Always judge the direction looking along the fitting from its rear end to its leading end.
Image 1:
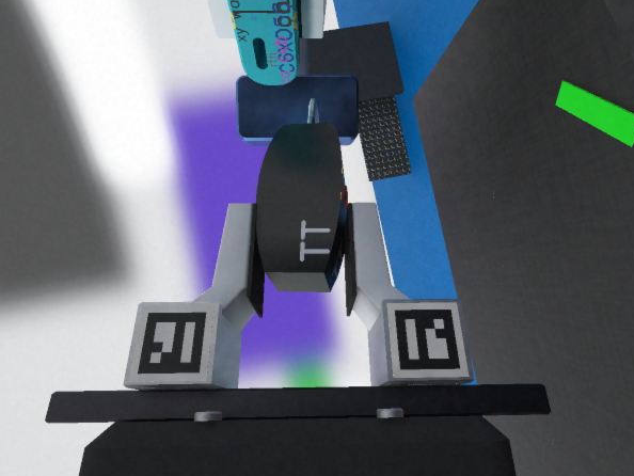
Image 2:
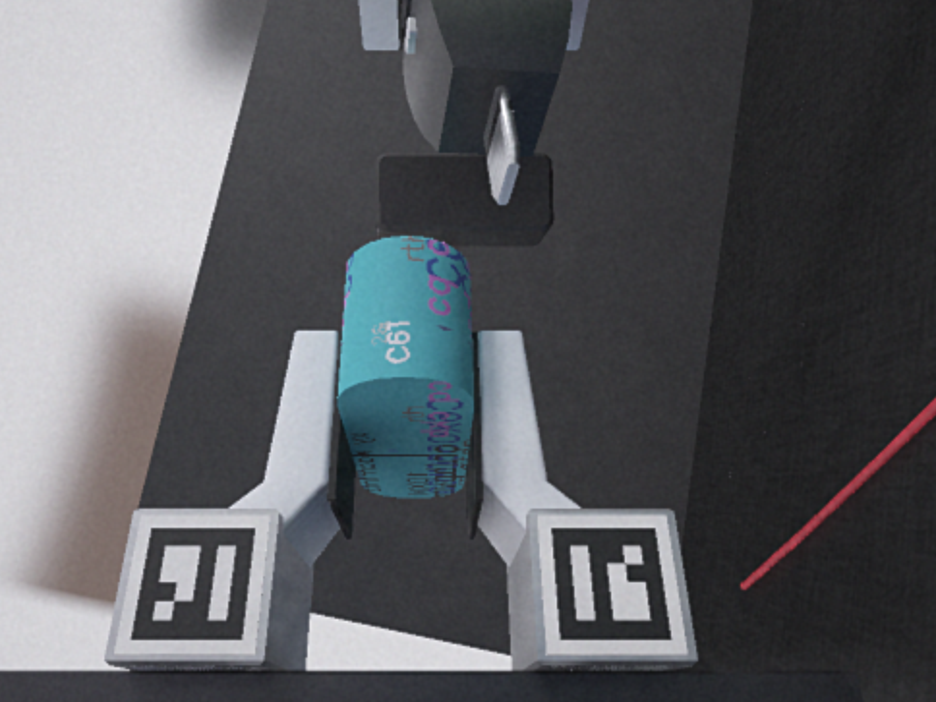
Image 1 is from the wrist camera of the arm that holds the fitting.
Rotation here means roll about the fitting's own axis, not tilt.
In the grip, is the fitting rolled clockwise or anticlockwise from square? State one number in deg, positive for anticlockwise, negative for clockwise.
7.5
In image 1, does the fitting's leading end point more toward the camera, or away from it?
away
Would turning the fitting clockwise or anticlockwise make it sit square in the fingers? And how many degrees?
7.5° clockwise
